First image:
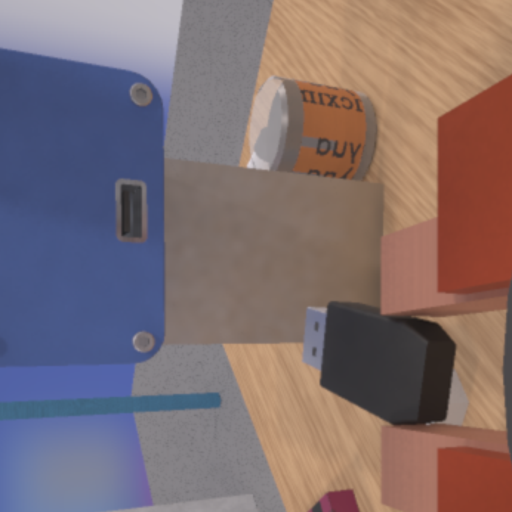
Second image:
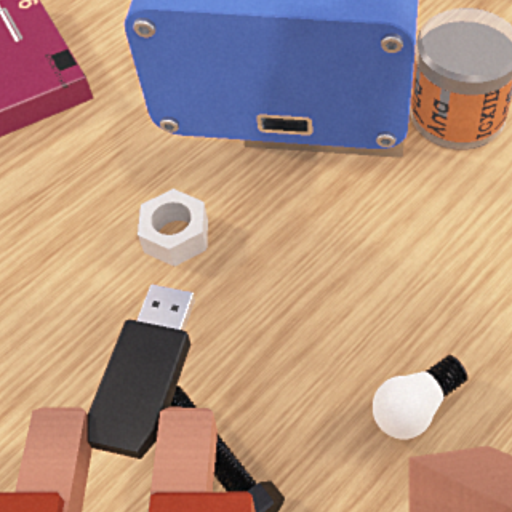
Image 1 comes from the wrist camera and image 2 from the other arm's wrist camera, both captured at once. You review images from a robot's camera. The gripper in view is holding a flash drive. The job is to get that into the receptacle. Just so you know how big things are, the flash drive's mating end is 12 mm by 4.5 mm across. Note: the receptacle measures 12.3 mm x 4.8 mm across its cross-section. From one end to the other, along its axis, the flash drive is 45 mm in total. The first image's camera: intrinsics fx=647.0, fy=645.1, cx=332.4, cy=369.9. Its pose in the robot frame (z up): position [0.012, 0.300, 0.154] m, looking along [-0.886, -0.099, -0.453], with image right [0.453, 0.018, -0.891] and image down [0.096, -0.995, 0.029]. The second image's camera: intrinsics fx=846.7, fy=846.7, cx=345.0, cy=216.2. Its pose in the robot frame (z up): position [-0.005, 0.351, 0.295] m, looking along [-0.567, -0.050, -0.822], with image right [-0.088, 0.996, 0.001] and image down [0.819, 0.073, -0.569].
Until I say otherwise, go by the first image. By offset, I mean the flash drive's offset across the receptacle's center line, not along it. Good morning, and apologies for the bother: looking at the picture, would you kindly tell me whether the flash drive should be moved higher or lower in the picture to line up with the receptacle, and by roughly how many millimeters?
Higher, by 32.9 mm
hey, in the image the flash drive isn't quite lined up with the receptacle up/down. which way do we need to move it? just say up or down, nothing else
up
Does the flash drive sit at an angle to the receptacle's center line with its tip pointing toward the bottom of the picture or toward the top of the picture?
Up
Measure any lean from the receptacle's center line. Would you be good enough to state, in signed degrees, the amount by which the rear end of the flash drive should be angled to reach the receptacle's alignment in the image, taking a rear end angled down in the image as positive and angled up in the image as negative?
-6.8°
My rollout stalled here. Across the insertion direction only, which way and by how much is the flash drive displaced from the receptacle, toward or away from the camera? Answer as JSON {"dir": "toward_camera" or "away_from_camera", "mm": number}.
{"dir": "away_from_camera", "mm": 26.3}
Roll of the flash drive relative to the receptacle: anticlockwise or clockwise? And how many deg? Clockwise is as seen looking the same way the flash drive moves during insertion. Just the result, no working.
Clockwise, 1.6 degrees
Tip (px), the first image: (313, 334)
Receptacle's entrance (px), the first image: (131, 211)
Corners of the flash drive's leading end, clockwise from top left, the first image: (306, 306), (325, 307), (320, 362), (301, 361)
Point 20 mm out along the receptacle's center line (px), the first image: (148, 199)
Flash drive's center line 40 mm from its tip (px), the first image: (419, 375)
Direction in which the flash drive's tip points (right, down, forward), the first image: [-0.45, -0.21, 0.86]
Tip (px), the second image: (173, 291)
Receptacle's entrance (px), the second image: (284, 124)
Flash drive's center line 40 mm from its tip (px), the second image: (121, 431)
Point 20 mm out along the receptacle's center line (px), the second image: (274, 185)
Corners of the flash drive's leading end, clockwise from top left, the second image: (150, 283), (193, 292), (195, 300), (153, 291)
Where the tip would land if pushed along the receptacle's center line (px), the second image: (197, 188)
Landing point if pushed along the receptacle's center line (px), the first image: (256, 328)
